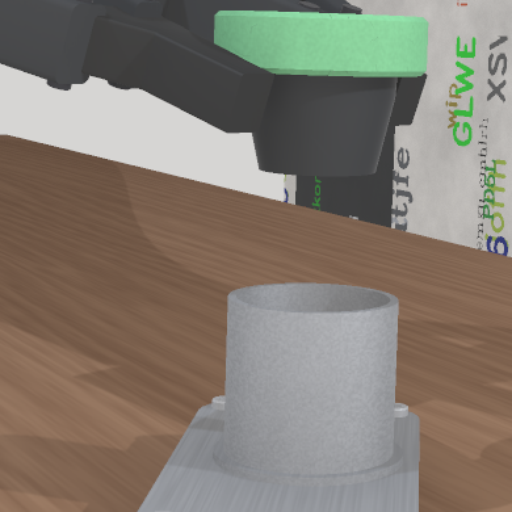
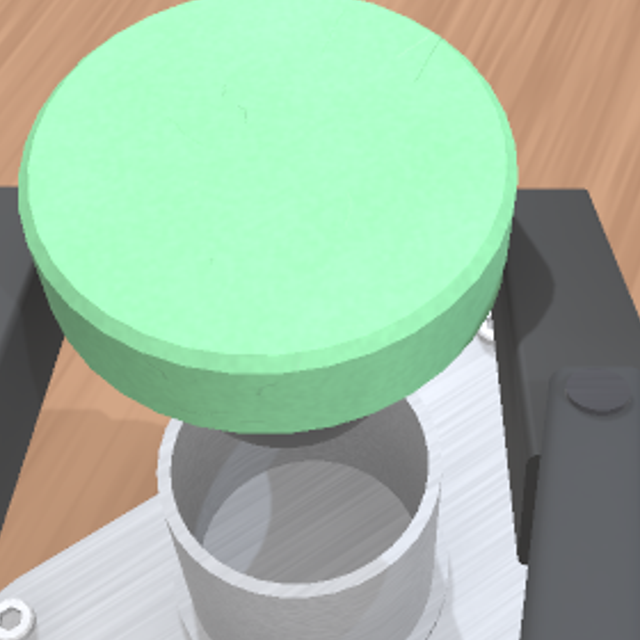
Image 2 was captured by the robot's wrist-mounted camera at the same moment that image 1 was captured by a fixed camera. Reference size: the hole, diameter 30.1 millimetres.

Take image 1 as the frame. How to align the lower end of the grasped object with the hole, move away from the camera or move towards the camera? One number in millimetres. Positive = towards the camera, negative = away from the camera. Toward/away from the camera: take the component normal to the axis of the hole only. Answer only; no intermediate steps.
-0.1

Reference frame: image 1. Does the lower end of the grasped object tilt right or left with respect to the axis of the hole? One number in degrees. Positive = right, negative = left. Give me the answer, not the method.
0

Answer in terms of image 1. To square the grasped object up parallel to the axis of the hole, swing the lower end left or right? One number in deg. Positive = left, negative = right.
0
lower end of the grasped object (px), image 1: (317,170)
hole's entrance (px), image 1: (313,297)
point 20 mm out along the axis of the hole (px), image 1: (316,195)
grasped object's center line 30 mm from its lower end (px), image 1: (321,15)
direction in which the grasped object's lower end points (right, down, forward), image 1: [-0.03, 1.00, 0.08]
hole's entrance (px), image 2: (299,461)
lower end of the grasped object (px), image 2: (288,348)
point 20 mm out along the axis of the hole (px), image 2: (290,373)
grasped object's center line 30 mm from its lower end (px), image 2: (268,154)
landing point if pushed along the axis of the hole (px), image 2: (300,461)
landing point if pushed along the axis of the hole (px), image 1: (313,297)
